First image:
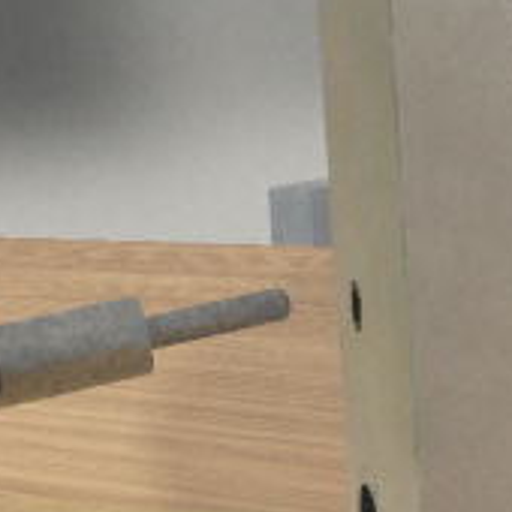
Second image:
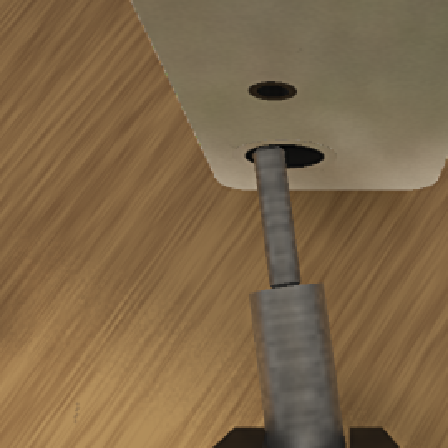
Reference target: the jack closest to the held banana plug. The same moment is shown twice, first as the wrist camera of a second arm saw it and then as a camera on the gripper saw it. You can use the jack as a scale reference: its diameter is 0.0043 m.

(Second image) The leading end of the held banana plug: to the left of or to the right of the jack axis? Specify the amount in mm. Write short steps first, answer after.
Tip at (267, 148), jack at (272, 91)
Gap along the axis ≈ 8.3 mm
Pushed straight in, it lands at (269, 87)
Its miss has a component of 3.5 px to the left
Scale that way ≈ 7.64 px/mm
Offset = 3.5 / 7.64 = 0.5 mm
Answer: 0.5 mm left
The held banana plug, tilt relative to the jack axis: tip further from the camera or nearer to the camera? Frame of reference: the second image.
Nearer
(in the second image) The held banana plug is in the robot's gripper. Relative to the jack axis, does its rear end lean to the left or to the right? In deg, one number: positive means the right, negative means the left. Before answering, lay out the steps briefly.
Tip at (267, 148)
30 mm back along its center line: (298, 387)
If it were straight, that would be at (262, 390)
The difference has a component of 36.9 px to the right
At about 8.36 px/mm, that's 36.9 / 8.36 = 4.4 mm
Its rear end leans asin(4.4 / 30) = 8° that way, so its tip points to the left
Answer: 8
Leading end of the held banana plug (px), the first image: (286, 302)
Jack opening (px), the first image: (356, 306)
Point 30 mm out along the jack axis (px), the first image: (106, 328)
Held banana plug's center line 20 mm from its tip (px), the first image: (125, 338)
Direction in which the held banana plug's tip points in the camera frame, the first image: [0.95, -0.20, 0.24]
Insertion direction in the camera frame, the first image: [0.99, -0.08, 0.12]
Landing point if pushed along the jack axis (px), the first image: (355, 296)
